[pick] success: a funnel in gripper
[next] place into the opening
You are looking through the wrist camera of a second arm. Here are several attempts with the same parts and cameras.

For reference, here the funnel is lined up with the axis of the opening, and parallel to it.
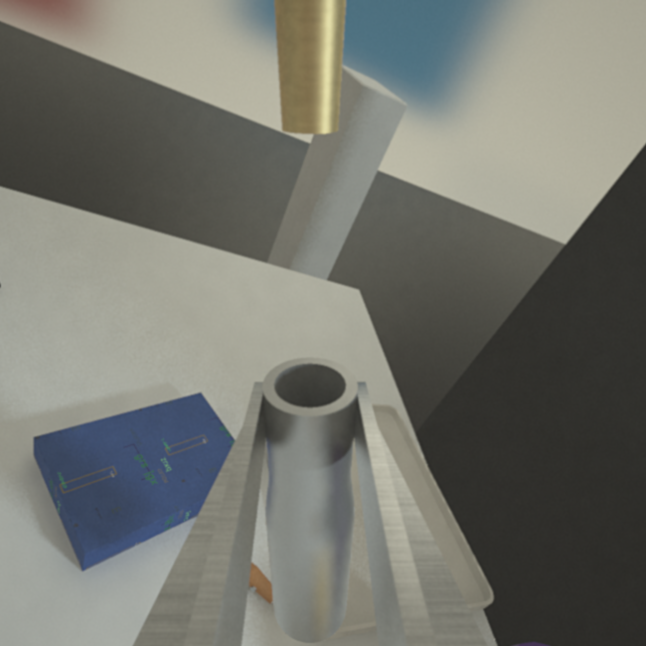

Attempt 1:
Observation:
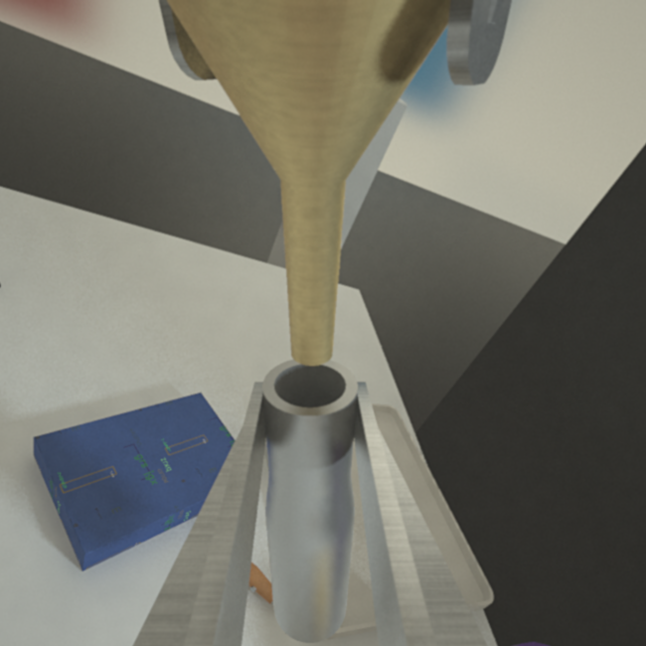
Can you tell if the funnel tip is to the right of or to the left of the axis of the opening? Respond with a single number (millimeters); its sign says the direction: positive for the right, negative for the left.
1
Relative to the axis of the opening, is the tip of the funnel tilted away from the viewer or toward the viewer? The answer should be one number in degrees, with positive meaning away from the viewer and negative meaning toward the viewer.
0
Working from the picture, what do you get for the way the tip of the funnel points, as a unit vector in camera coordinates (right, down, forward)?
[0.00, 0.83, 0.56]

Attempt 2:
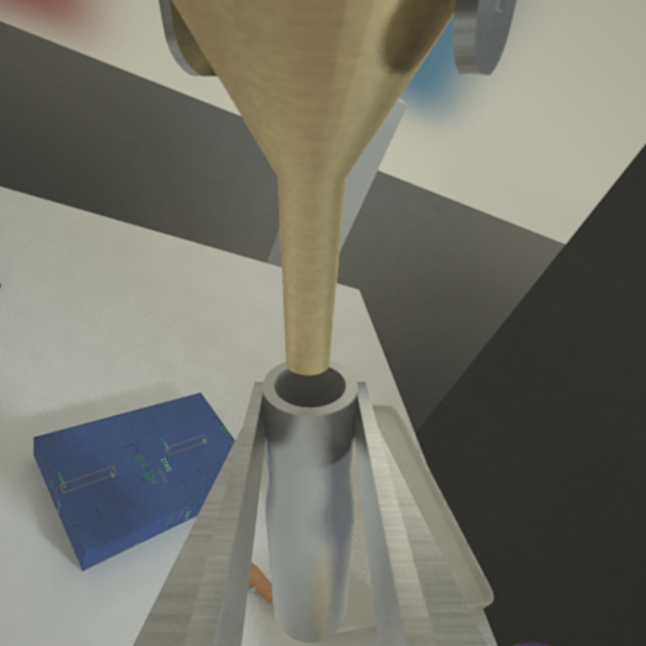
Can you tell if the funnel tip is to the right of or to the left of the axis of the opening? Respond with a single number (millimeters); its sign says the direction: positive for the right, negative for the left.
-1
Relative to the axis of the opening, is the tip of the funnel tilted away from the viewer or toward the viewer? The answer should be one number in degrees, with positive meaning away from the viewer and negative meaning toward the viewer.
-4
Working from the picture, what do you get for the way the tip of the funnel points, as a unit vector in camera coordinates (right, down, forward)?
[-0.02, 0.86, 0.51]

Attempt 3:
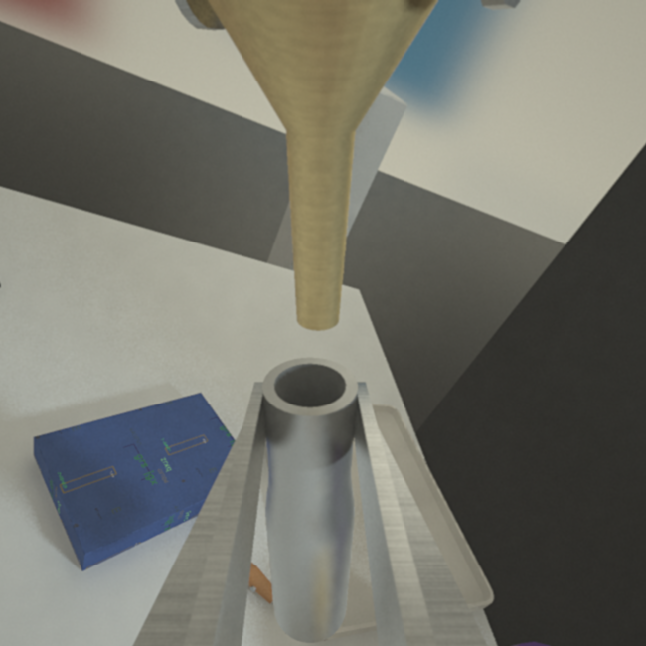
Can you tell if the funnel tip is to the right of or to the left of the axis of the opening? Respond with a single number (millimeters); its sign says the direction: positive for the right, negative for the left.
2
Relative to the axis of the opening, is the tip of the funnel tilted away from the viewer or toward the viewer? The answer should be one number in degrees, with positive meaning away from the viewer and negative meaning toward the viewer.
3
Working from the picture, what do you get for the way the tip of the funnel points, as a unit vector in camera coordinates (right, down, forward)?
[0.00, 0.80, 0.60]

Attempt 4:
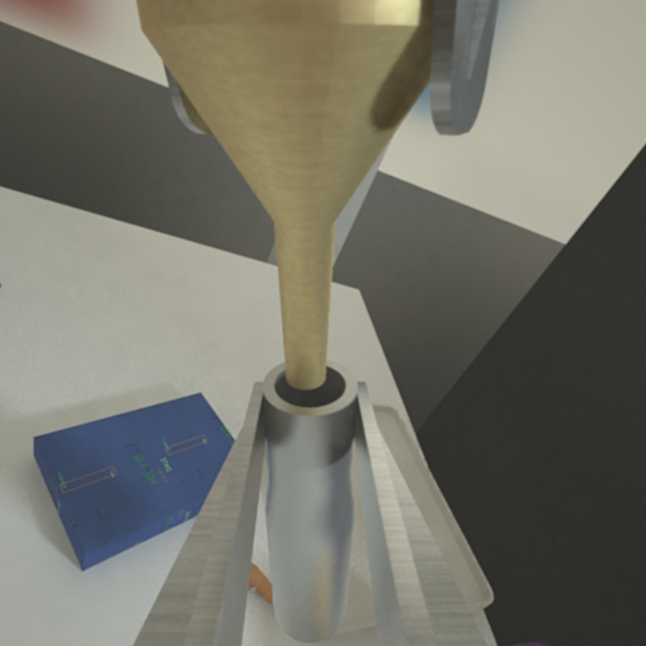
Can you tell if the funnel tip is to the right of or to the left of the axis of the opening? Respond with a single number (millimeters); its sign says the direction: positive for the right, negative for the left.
-1
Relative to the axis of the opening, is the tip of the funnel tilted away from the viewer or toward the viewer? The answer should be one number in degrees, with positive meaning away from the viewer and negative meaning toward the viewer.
0
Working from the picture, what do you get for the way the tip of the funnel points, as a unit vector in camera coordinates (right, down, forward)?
[0.00, 0.82, 0.57]

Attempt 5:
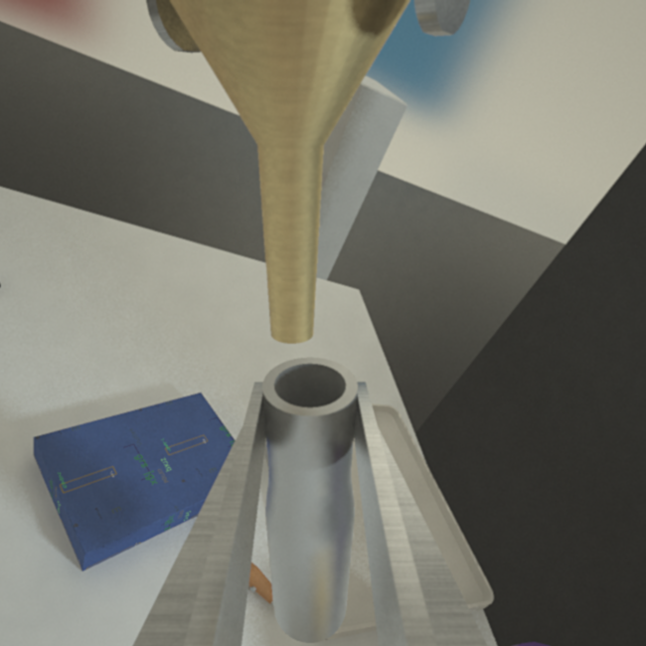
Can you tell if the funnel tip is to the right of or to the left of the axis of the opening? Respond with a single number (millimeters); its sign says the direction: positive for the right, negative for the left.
-5
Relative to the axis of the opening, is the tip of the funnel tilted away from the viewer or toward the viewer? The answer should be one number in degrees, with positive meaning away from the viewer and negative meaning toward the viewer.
-4
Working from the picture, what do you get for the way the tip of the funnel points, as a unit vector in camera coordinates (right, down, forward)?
[-0.01, 0.87, 0.50]

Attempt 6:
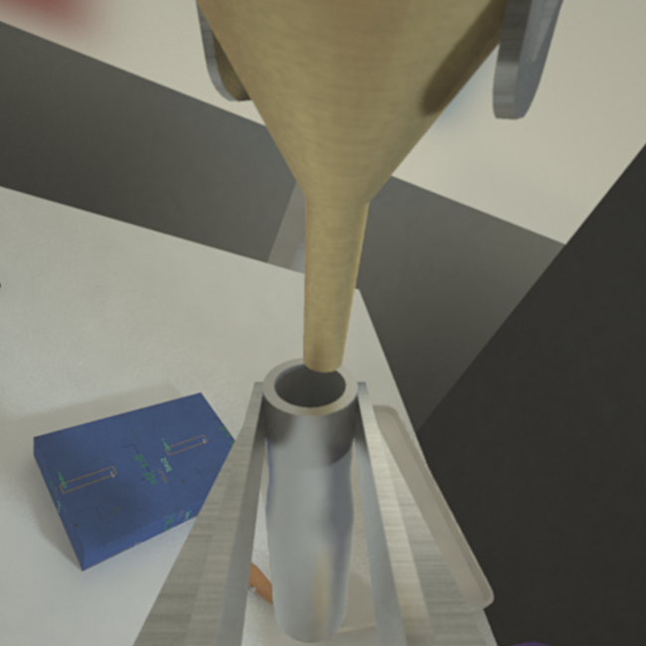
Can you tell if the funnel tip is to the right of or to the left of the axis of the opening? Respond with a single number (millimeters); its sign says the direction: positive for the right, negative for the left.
4
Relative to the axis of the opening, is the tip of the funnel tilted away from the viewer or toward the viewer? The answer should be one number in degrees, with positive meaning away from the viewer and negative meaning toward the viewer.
3
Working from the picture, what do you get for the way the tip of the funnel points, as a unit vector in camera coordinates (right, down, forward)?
[-0.05, 0.80, 0.60]

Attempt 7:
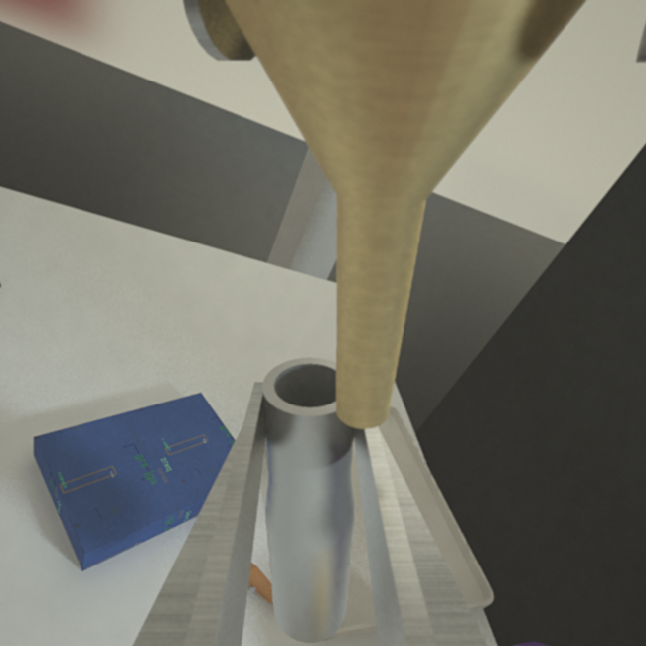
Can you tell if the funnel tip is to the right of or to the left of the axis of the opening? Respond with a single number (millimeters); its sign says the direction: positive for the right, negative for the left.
14
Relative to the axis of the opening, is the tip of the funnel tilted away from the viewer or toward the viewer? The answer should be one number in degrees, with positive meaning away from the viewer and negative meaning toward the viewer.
0
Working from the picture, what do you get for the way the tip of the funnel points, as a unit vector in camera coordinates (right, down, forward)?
[0.00, 0.83, 0.56]
